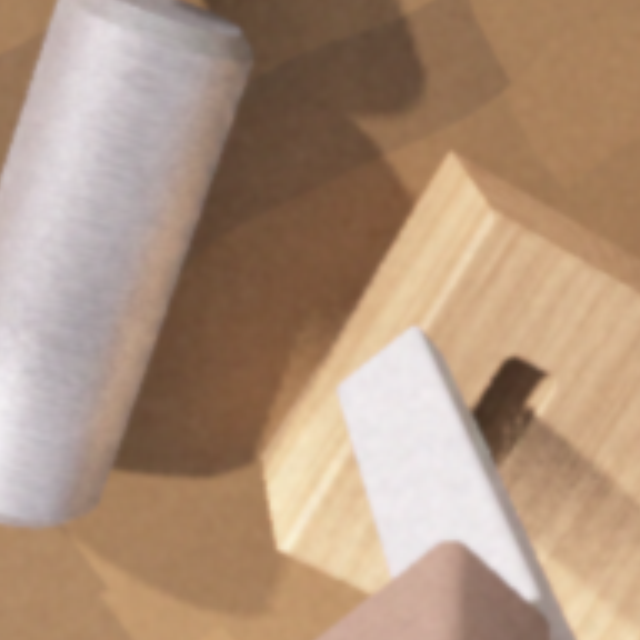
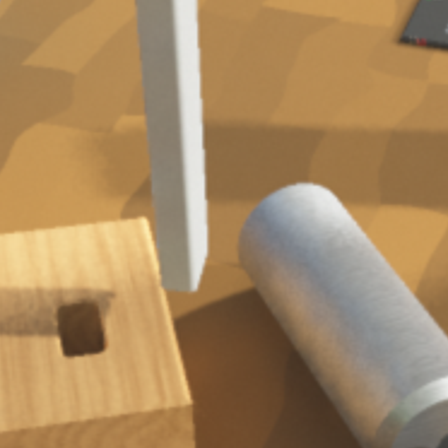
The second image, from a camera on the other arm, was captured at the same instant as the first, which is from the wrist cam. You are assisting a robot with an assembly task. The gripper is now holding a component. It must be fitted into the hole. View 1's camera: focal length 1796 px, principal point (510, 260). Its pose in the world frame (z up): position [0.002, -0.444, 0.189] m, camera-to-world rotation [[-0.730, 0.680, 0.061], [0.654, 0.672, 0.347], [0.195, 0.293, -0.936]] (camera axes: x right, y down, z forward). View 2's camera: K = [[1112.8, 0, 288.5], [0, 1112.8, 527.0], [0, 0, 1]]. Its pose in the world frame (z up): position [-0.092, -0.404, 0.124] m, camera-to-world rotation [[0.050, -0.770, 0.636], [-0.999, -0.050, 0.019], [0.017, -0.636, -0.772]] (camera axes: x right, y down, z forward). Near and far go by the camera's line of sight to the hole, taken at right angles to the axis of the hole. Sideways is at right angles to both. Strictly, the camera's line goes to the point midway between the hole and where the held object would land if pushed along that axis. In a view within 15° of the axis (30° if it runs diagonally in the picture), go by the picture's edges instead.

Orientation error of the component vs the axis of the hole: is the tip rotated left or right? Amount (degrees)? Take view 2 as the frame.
0°
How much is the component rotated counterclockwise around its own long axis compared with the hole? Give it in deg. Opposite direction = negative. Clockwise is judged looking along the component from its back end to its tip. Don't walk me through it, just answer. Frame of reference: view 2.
-20
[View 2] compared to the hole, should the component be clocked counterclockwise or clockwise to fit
counterclockwise
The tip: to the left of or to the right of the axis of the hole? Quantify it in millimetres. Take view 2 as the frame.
right, 14.7 mm
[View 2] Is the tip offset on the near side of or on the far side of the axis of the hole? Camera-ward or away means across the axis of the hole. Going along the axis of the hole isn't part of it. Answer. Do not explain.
far side
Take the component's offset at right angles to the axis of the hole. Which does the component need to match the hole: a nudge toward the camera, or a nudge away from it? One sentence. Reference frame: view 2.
It needs a nudge toward the camera.
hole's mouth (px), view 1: (505, 412)
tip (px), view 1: (390, 373)
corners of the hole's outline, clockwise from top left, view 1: (510, 353), (558, 380), (500, 470), (451, 445)
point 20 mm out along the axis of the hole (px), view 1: (548, 495)
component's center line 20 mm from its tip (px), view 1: (422, 458)
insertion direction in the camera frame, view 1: [-0.20, -0.29, 0.94]
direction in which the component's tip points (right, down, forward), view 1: [-0.20, -0.29, 0.94]
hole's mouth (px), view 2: (80, 326)
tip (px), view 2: (184, 268)
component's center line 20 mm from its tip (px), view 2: (175, 130)
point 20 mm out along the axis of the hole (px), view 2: (58, 199)
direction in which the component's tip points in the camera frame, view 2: [-0.02, 0.64, 0.77]
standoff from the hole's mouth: 7.5 mm
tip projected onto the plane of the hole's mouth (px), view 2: (187, 312)
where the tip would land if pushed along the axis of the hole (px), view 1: (380, 346)
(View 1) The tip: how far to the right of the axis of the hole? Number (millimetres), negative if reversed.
-8.5
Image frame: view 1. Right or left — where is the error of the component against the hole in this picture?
Left
